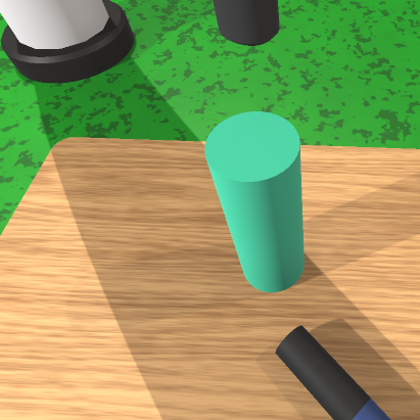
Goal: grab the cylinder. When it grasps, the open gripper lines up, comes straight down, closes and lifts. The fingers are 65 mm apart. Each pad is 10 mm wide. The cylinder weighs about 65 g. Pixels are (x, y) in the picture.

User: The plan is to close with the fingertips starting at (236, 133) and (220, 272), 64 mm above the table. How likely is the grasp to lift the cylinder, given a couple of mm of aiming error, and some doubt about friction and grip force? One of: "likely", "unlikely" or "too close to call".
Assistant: likely
